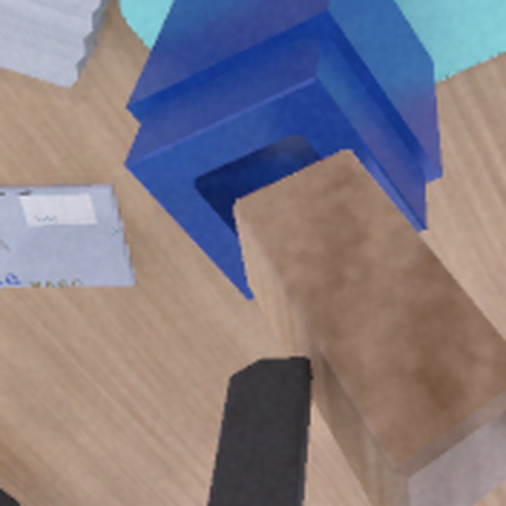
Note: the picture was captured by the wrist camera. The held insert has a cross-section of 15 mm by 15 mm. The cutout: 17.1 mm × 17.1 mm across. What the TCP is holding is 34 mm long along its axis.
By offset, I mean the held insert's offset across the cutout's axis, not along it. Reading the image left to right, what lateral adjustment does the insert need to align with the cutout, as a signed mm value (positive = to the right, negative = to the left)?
-2.3 mm

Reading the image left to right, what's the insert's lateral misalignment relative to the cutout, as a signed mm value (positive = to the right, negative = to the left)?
+2.3 mm

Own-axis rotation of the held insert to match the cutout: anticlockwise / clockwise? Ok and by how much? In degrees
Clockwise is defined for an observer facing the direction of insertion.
26° anticlockwise

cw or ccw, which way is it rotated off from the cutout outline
cw

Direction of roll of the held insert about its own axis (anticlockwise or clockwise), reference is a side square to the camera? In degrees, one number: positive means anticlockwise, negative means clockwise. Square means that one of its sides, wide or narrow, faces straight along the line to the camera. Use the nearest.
-17

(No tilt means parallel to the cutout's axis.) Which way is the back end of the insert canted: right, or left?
It's canted right.

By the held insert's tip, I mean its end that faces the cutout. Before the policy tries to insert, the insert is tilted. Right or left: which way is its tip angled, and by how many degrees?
Left, 32 degrees

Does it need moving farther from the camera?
Yes.

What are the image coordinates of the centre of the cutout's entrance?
[279, 199]

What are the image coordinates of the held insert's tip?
[295, 212]

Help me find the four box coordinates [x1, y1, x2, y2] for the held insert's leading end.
[237, 150, 347, 274]

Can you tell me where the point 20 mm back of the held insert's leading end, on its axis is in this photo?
[384, 344]

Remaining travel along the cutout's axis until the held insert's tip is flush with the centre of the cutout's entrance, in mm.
8.5 mm

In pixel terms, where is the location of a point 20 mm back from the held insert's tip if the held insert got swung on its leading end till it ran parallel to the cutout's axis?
[275, 365]

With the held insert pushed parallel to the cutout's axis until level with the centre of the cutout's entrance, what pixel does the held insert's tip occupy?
[302, 163]
